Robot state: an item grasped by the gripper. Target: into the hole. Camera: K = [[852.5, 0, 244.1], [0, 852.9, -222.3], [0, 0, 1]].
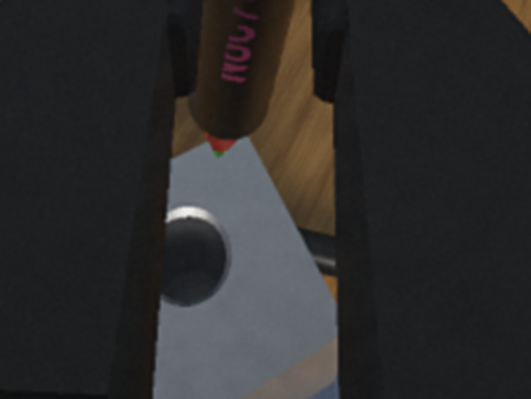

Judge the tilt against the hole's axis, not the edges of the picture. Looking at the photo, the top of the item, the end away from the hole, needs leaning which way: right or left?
left
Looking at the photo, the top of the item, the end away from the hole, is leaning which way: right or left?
right
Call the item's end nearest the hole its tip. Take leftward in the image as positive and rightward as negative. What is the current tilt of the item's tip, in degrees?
5°
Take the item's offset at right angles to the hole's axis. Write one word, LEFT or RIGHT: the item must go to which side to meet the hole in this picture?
LEFT
